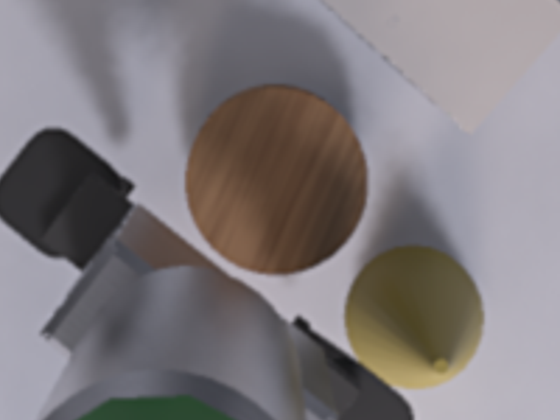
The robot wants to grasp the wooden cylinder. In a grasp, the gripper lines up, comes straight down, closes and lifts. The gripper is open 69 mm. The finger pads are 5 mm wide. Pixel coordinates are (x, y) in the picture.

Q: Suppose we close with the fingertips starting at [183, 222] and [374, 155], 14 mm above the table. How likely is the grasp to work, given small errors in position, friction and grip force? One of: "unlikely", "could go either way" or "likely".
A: likely
